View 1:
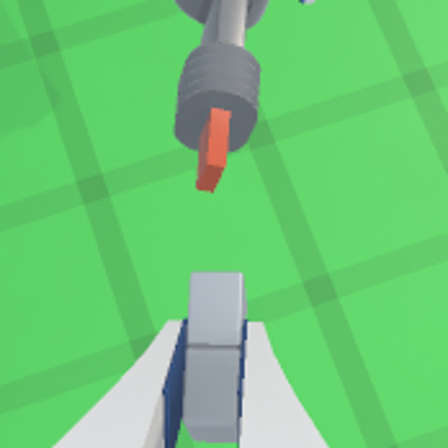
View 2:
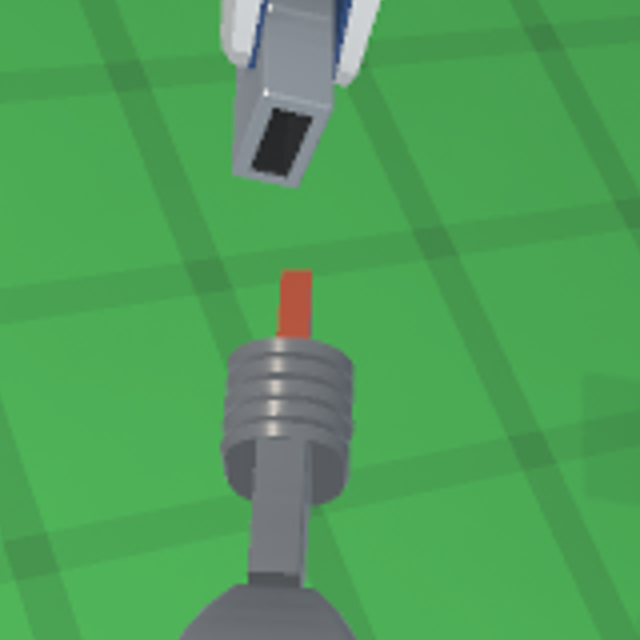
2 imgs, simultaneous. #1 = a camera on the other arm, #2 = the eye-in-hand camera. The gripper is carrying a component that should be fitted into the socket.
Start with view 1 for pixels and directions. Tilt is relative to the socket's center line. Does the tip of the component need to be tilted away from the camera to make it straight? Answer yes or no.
yes

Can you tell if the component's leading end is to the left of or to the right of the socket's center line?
left

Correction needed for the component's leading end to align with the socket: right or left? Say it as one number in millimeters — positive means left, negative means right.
-3

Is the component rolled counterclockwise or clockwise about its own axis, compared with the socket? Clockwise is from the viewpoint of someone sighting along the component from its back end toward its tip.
counterclockwise

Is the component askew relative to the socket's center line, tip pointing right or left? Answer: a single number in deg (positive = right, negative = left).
-2

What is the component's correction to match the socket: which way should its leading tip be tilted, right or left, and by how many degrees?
Right, 2 degrees

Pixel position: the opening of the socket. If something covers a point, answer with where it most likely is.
(219, 287)

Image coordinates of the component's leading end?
(210, 178)

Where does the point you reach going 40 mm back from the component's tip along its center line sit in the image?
(224, 13)

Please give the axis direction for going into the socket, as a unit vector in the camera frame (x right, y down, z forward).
[-0.03, 0.95, -0.32]

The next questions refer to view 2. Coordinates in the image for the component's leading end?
(297, 292)

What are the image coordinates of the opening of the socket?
(280, 143)

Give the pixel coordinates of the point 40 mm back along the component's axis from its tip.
(276, 596)

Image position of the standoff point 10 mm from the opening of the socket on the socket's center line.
(278, 207)

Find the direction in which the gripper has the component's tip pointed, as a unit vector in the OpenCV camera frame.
[0.07, -0.95, 0.29]

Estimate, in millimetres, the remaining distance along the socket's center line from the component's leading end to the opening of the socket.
22 mm

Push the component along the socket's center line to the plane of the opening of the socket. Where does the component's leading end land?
(301, 148)

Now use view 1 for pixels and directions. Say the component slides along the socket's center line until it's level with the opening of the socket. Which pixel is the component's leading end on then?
(204, 286)
